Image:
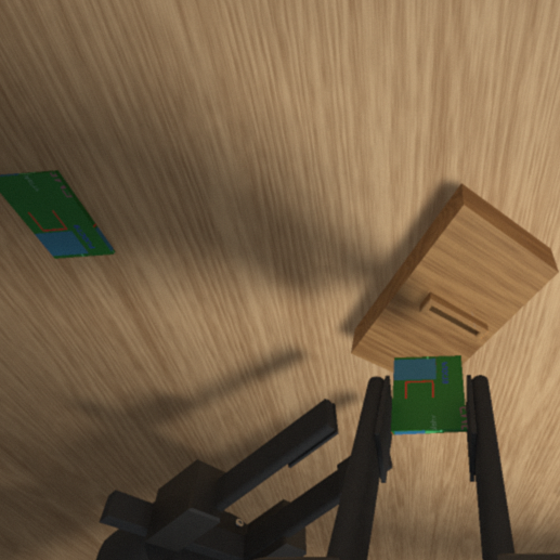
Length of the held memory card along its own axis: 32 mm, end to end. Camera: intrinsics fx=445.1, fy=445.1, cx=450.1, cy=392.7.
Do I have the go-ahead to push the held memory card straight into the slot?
No. Tilt the held memory card's rear end 2 degrees to the near side, pivoting on its leading end. Roll it 36 degrees clockwise, as seen from its rear end. Move the held memory card 10.7 mm right and 7.0 mm to the far side. Then guide it straight in.
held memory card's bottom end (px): (427, 358)
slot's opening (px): (454, 322)
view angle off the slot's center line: 40 degrees
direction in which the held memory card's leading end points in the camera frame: [-0.05, -0.78, 0.63]
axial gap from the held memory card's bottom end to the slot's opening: 27.9 mm
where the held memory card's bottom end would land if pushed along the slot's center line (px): (428, 309)
